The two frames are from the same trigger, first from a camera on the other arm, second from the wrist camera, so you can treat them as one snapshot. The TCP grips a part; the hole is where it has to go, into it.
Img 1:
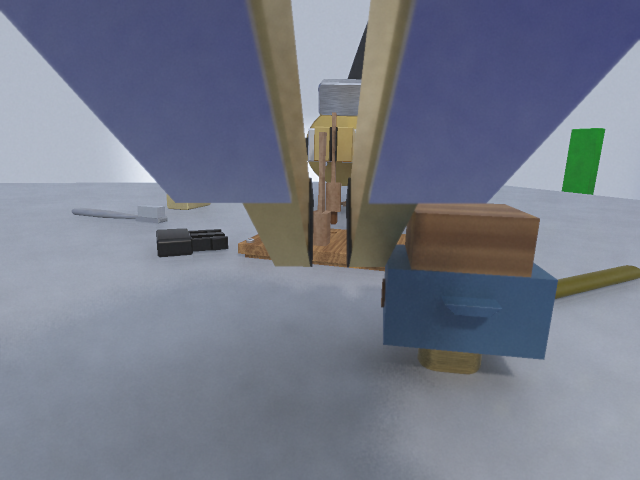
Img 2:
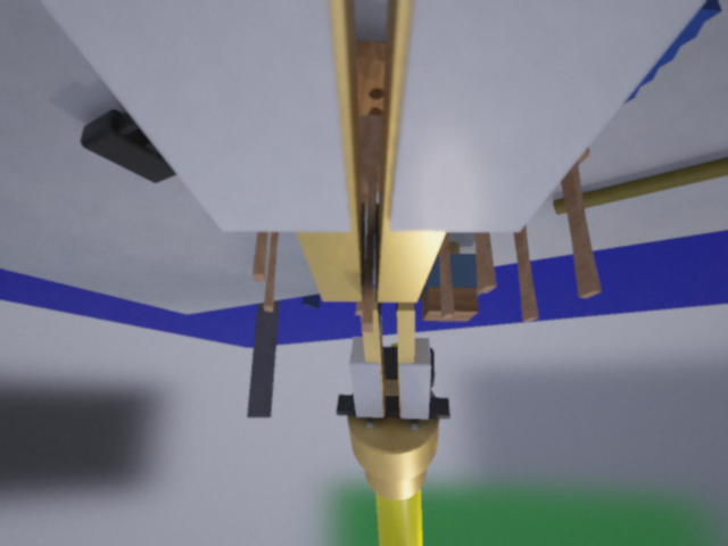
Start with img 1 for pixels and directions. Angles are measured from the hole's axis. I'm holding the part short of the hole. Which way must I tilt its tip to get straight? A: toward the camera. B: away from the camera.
B
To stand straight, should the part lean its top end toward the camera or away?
toward
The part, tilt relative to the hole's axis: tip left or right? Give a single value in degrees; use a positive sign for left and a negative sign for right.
-1
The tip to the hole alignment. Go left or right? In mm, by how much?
0.4 mm right
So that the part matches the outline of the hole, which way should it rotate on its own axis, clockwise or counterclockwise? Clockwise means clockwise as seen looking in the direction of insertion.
clockwise
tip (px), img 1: (333, 224)
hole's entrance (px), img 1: (333, 232)
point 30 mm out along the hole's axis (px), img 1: (334, 188)
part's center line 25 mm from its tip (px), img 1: (333, 187)
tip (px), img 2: (375, 110)
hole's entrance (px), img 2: (376, 94)
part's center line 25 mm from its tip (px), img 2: (373, 171)
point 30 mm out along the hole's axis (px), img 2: (376, 174)
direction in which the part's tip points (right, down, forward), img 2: [0.04, -0.90, 0.44]
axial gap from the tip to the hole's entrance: 5.8 mm
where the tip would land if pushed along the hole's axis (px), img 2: (375, 95)
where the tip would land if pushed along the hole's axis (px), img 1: (332, 232)
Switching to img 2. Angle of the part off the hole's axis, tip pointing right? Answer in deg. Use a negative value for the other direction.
2
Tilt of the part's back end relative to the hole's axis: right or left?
left
